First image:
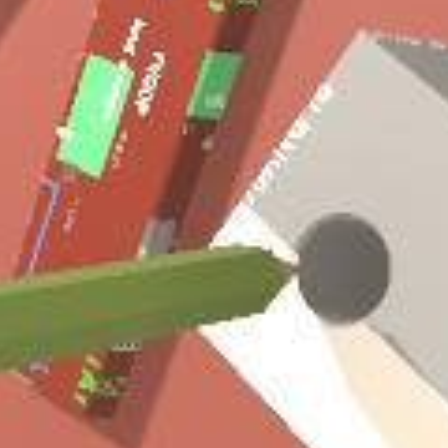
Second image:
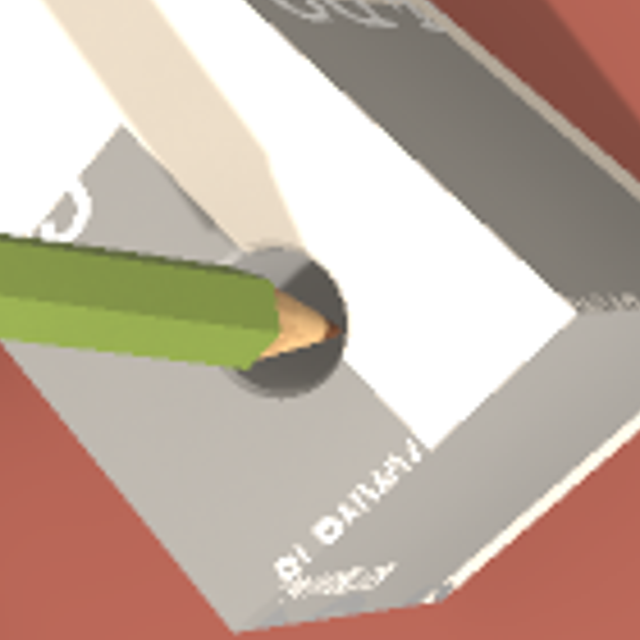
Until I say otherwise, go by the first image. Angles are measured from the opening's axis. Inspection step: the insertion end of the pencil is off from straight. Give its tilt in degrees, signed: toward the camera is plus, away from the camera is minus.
-10°
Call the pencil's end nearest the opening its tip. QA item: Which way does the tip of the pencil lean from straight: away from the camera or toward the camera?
The tip leans 10° away from the camera.
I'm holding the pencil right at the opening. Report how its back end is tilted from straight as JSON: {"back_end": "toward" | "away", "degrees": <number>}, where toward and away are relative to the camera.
{"back_end": "toward", "degrees": 10}
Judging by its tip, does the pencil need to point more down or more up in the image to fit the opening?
down
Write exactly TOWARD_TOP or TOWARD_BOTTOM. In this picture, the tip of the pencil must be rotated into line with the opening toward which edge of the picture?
TOWARD_BOTTOM
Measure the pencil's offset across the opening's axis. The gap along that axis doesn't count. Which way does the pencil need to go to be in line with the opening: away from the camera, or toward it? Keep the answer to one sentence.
It needs to go toward the camera.
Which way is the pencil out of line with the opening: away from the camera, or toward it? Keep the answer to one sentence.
It is out of line away from the camera.
